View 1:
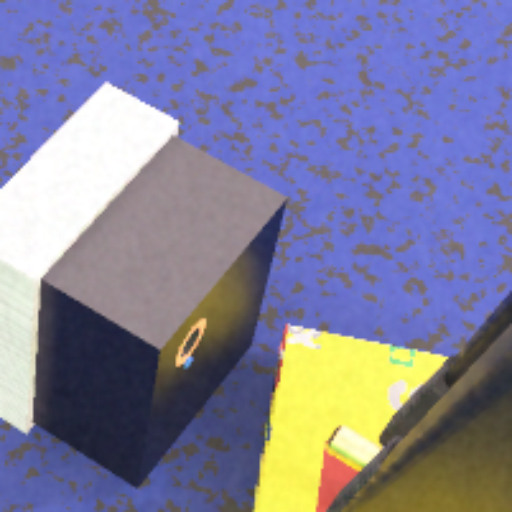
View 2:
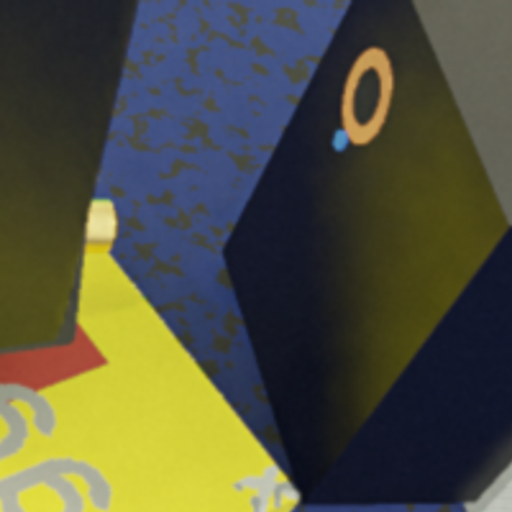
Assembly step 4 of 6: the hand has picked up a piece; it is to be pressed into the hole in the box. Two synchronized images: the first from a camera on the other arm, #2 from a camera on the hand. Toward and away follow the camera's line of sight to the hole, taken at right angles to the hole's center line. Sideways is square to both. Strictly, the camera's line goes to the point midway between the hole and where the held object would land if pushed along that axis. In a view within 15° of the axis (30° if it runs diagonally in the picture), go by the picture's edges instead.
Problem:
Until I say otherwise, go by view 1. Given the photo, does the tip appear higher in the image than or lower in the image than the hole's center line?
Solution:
Lower
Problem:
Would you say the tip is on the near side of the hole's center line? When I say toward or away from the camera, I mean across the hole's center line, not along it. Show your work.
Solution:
View 1: tip at (331, 435), hole at (190, 342)
View 2: tip at (112, 226), hole at (366, 96)
Let g be the gap along the axis, d the offset away from view 1's camera, and s the offset downward in view 1
s ≈ 1.4 mm
In view 1 it looks 28.6 mm out along the axis: 0.97 g + 0.24 d = 28.6
In view 2 it looks 14.2 mm across the axis (down is positive): 0.99 d - 0.1 s = 14.2
Solving: g = 25.9 mm, d = 14.5 mm
=> No
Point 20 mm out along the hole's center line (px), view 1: (293, 403)
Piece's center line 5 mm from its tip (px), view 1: (357, 451)
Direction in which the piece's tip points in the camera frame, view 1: [-0.81, -0.50, 0.30]
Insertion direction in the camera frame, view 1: [-0.81, -0.48, 0.33]
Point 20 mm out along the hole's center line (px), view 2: (192, 85)
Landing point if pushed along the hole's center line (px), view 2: (329, 234)
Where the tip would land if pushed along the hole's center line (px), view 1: (203, 359)
